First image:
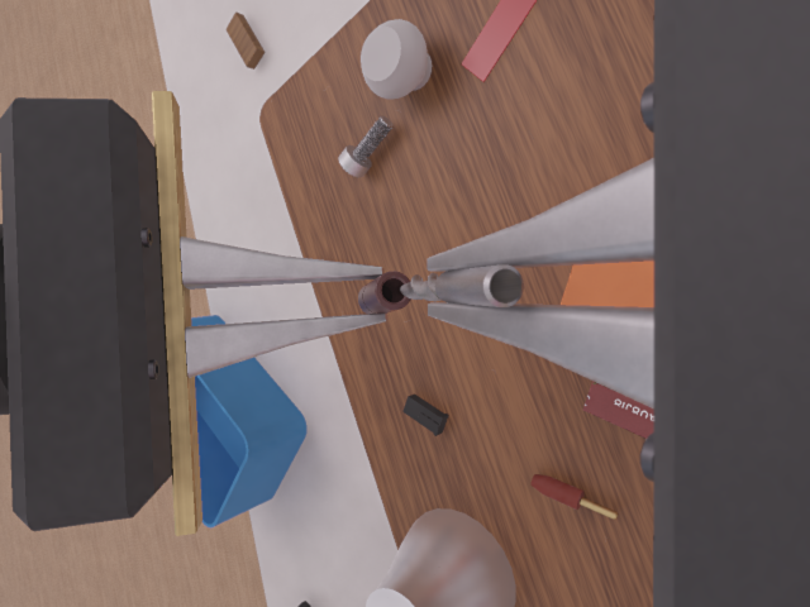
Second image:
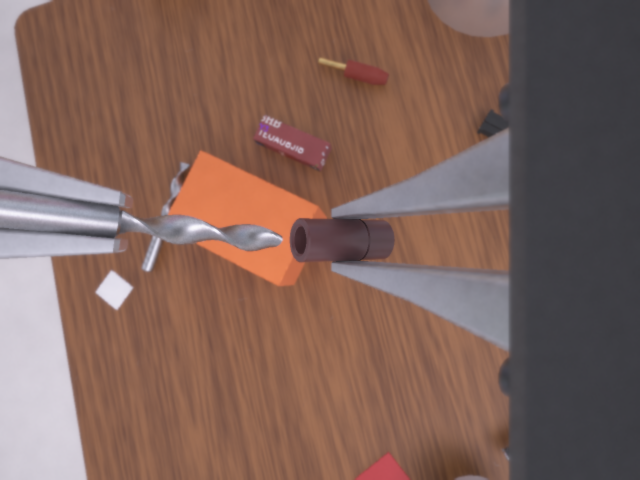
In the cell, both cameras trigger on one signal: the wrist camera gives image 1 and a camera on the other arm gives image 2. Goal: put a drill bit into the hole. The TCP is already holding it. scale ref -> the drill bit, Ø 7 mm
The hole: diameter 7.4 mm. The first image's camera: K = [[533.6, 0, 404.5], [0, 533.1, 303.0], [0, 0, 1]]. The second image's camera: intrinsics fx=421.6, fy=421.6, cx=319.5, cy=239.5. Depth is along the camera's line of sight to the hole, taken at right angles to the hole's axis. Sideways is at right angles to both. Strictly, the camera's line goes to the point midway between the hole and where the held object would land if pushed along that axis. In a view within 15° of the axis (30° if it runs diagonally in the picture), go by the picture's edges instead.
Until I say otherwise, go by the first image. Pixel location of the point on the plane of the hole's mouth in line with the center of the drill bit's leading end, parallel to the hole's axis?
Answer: (407, 289)
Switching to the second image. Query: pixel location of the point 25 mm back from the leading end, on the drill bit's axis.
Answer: (181, 229)
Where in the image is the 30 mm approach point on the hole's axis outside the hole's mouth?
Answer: (181, 241)
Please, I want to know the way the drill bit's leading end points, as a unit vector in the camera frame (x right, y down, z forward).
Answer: [0.82, 0.10, 0.56]
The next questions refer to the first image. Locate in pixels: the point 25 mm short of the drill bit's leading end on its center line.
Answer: (433, 287)
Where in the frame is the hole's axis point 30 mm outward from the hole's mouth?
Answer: (424, 276)
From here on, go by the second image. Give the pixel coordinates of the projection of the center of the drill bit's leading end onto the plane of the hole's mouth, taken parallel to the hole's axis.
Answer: (292, 240)
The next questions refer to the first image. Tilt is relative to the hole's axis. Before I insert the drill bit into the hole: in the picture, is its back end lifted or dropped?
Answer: Dropped
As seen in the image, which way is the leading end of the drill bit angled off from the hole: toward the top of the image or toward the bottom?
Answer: top
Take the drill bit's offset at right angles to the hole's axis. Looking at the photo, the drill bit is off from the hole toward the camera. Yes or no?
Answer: No
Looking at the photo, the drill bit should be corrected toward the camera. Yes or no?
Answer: Yes
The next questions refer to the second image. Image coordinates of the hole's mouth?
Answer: (298, 240)
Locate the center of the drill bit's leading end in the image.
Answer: (276, 240)
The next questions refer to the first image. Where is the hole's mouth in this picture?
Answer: (394, 290)
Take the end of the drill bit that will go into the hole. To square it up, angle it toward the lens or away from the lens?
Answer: Toward the lens
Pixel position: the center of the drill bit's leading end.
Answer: (411, 287)
